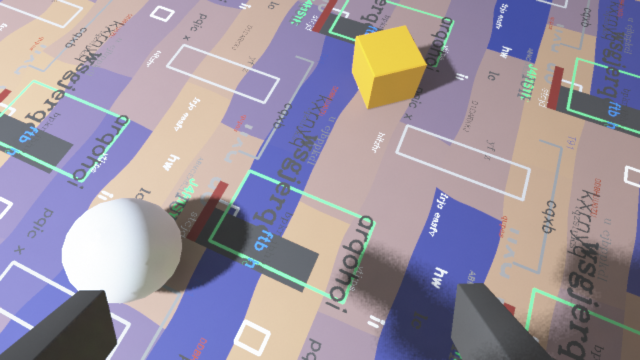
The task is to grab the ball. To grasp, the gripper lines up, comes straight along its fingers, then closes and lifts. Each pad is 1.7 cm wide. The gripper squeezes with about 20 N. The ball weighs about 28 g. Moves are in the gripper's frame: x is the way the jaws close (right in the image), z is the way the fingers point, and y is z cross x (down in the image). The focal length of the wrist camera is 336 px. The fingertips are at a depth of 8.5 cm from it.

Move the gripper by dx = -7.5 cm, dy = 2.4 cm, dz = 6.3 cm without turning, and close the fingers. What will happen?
It's held firmly, and lifts cleanly.

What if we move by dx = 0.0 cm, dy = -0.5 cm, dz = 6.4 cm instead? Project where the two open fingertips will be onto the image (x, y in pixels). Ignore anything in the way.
[196, 206] and [398, 203]

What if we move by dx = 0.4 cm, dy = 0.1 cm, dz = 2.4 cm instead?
[166, 269] and [436, 264]

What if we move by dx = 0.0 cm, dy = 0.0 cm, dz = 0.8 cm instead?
[128, 298] and [442, 292]

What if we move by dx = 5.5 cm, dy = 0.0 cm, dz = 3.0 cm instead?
[325, 254] and [580, 249]
